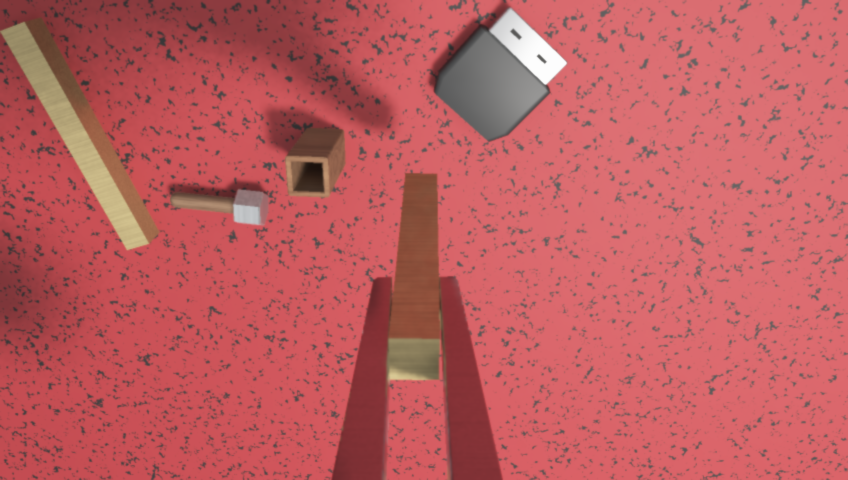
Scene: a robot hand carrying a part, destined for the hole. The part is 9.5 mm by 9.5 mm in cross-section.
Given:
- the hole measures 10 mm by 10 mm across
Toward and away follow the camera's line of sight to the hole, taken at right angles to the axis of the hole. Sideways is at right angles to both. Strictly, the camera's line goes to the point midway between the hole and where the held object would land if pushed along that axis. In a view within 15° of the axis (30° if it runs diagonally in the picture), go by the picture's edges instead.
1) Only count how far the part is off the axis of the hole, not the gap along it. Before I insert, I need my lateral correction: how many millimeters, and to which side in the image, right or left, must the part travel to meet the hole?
33 mm, left
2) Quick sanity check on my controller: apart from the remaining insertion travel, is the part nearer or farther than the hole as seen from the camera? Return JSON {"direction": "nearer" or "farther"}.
{"direction": "nearer"}
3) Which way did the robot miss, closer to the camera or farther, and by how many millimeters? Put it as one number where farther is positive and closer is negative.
-16 mm
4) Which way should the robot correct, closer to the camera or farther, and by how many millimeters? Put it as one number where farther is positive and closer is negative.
+16 mm
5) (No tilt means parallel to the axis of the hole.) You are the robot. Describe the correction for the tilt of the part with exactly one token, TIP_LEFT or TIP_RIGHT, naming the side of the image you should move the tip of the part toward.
TIP_RIGHT
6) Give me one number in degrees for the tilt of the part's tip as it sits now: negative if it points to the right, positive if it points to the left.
+3°
